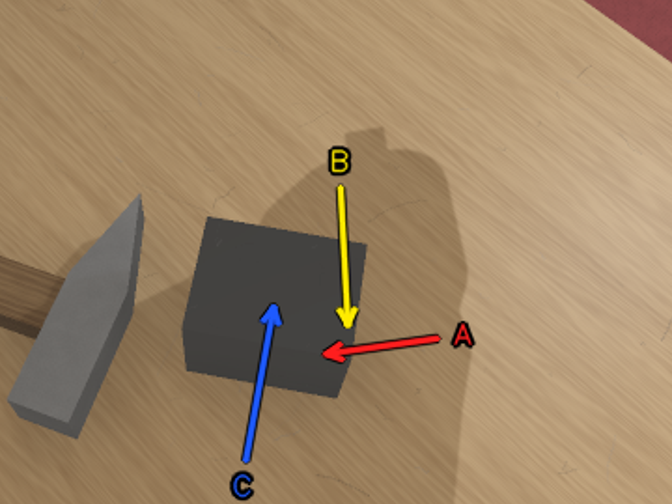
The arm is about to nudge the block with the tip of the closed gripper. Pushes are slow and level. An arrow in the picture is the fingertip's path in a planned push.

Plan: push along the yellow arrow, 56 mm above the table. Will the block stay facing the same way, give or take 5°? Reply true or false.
false
